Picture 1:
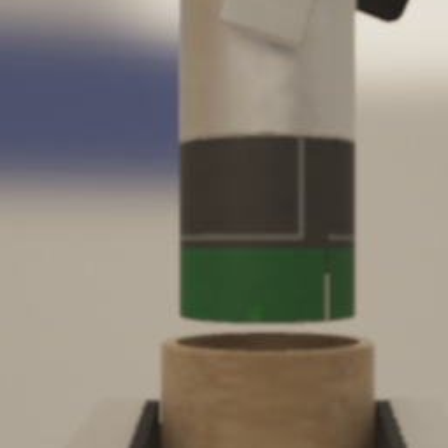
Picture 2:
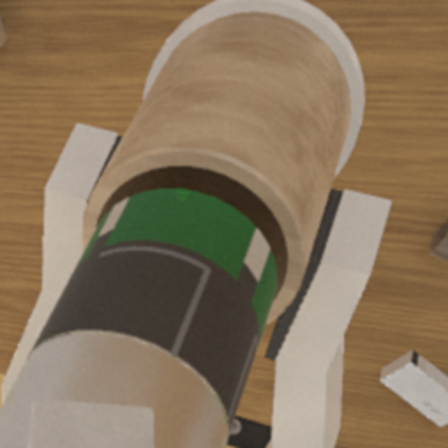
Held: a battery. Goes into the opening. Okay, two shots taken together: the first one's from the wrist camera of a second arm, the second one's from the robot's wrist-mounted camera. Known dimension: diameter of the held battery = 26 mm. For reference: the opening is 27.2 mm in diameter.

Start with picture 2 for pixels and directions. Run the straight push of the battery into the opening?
Yes. It's lined up and straight, so guide it straight in.

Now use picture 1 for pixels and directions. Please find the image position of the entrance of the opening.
(267, 340)

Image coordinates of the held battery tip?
(267, 317)

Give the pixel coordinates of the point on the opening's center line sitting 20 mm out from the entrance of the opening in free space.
(267, 205)

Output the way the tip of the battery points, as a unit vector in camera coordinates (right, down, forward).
[0.00, 1.00, 0.00]

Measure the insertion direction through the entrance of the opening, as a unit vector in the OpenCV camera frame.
[0.00, 1.00, 0.00]

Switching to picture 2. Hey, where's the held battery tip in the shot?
(180, 274)

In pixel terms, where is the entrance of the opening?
(187, 257)

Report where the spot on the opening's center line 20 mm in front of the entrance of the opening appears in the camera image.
(143, 360)

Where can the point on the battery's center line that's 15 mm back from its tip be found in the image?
(146, 351)

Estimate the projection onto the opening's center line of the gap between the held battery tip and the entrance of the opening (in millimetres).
3.4 mm

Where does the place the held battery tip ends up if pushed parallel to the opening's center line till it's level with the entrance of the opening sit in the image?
(187, 257)

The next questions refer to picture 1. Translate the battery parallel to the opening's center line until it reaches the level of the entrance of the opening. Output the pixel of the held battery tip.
(267, 340)

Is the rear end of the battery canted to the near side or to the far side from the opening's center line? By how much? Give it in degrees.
0°
